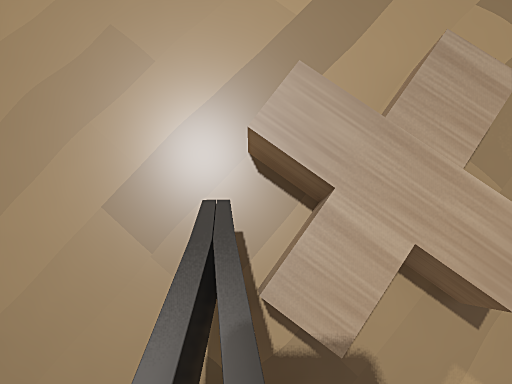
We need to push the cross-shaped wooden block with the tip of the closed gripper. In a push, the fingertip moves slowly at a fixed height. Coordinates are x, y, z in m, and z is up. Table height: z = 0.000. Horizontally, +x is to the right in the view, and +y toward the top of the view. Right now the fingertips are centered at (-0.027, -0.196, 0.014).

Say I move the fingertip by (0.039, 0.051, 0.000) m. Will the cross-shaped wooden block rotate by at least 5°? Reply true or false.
true

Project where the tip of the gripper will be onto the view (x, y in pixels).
(333, 83)

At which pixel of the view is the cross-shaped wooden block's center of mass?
(383, 187)

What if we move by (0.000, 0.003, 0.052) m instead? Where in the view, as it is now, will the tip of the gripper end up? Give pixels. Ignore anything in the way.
(194, 184)

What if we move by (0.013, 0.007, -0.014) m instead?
(258, 212)

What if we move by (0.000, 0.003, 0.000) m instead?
(219, 219)

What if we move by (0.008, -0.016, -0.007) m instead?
(245, 280)
